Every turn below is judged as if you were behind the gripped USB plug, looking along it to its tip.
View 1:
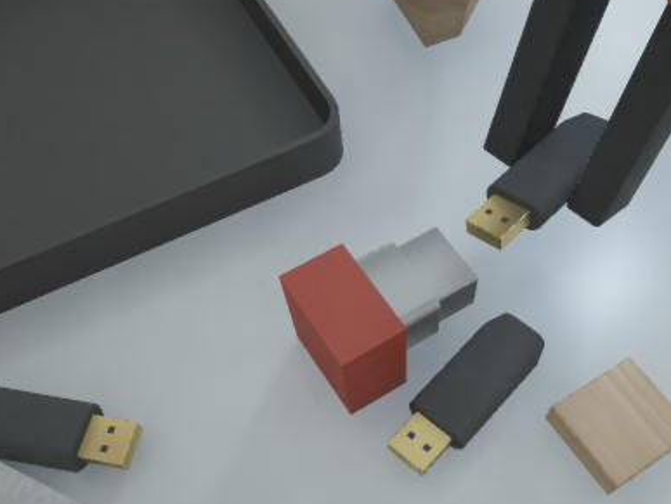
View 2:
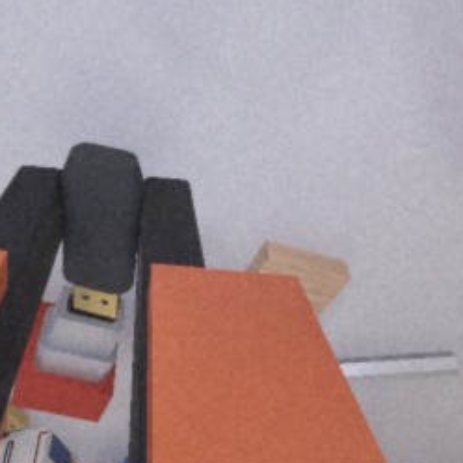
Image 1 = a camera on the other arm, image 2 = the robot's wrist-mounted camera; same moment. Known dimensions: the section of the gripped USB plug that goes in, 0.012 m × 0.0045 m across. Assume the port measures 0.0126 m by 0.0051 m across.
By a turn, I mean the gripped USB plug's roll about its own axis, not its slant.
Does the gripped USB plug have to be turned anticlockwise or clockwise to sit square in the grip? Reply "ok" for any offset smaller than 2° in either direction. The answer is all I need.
Anticlockwise
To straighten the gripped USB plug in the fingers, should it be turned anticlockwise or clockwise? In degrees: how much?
Anticlockwise, 12°
